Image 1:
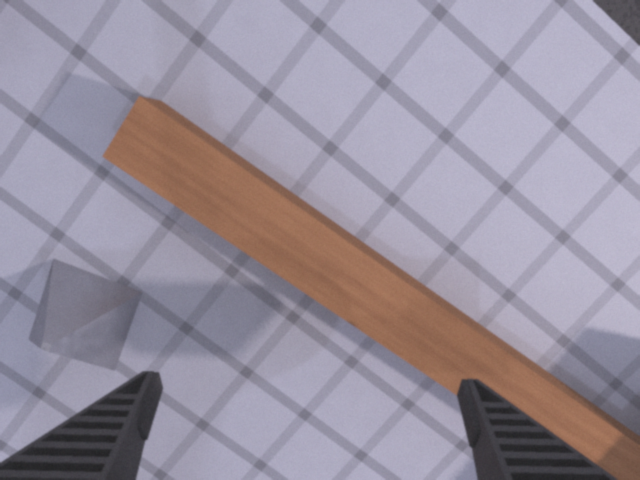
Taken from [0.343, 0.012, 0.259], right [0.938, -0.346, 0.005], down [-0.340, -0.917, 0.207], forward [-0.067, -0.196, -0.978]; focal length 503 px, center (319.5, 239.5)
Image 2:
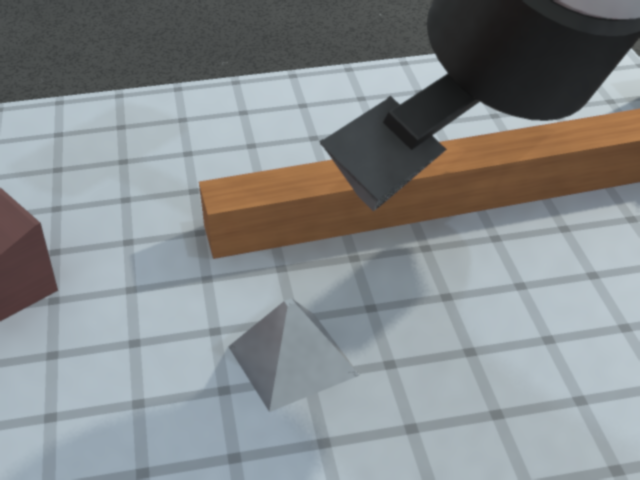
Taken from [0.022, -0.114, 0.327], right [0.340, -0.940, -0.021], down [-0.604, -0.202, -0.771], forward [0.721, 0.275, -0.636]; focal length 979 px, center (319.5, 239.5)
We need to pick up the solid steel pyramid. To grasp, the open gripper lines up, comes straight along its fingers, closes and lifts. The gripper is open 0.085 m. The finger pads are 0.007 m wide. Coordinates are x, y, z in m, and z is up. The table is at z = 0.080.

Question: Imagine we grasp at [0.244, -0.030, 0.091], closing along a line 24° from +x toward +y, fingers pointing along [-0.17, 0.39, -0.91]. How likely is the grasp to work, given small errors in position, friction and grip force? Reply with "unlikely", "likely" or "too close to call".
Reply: unlikely
